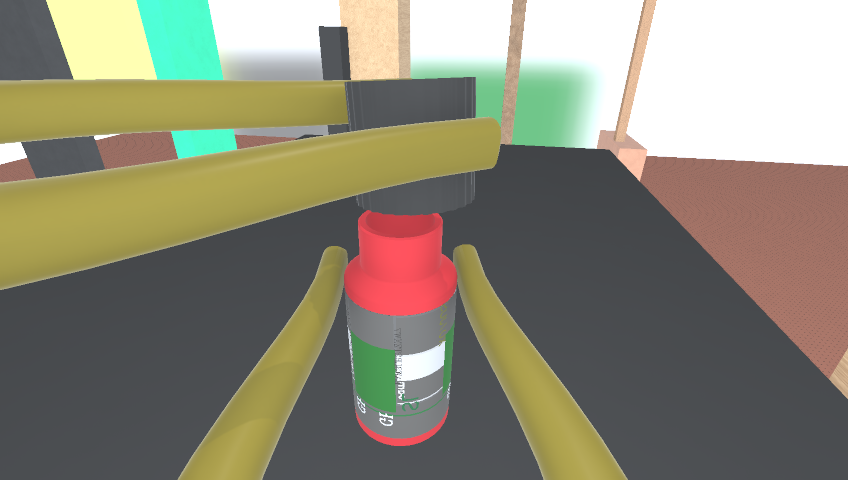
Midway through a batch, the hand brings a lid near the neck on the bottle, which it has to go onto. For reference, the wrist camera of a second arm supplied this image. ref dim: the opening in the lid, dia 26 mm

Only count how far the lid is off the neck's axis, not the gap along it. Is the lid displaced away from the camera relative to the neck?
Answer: No
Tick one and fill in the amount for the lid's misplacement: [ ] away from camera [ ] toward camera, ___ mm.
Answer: Toward camera, 9.4 mm
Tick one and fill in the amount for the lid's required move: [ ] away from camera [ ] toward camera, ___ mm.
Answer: Away from camera, 9.4 mm
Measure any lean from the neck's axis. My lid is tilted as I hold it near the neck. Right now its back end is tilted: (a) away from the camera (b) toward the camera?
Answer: a
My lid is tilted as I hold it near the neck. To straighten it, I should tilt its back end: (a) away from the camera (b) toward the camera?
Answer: b
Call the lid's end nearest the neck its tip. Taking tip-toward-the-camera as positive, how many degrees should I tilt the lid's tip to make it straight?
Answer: -6 degrees
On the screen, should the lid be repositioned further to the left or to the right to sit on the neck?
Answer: It should be repositioned further to the left.
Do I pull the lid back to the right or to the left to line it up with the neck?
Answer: left
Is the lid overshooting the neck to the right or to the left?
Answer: right
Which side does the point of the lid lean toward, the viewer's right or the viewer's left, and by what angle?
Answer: The viewer's right, 3°
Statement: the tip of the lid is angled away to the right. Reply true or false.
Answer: true
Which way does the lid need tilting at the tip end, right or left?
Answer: Left
